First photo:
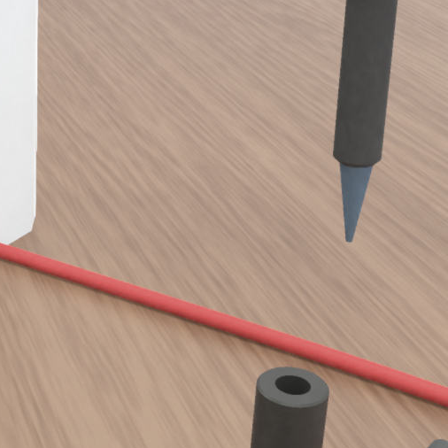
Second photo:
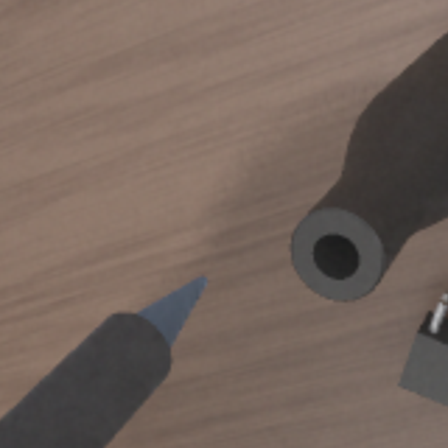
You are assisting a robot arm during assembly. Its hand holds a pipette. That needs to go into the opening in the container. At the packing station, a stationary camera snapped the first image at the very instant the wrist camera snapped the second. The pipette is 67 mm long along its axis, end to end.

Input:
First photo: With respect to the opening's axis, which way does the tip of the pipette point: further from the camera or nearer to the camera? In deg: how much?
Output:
1° nearer

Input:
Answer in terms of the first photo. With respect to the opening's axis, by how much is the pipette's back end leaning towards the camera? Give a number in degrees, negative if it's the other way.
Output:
-1

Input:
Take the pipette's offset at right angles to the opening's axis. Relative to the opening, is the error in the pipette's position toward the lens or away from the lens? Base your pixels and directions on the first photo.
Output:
Away from the lens

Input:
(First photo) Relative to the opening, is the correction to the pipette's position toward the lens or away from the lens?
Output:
Toward the lens

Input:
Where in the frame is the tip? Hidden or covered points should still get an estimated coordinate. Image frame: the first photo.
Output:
(348, 241)

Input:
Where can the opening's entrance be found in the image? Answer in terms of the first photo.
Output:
(292, 385)

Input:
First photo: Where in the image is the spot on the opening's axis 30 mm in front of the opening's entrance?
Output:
(308, 240)

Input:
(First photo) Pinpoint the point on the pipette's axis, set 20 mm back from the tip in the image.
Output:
(358, 136)

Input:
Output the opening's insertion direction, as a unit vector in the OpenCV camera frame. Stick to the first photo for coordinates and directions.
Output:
[0.00, 0.91, 0.41]

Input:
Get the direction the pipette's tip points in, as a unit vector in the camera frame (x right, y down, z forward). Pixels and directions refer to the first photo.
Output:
[0.02, 0.92, 0.38]

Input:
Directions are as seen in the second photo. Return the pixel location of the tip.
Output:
(203, 280)

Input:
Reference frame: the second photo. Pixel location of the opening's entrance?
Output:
(336, 257)

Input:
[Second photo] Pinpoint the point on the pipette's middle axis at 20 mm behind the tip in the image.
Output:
(117, 367)

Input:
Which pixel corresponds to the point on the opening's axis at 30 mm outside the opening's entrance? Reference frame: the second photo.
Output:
(254, 362)

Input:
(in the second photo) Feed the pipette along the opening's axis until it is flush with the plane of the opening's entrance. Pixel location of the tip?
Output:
(286, 196)

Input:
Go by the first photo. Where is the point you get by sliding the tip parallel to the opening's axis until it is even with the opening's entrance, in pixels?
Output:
(332, 369)

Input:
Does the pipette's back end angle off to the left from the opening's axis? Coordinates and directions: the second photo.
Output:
Yes

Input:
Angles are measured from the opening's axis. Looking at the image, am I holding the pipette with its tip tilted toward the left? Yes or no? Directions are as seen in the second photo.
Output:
No

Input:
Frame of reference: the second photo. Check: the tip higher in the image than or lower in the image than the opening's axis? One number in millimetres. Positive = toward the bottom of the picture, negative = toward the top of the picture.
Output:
-8.2

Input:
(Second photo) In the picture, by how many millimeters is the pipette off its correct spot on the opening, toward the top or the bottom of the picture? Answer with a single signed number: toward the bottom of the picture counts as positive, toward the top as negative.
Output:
-8.2 mm
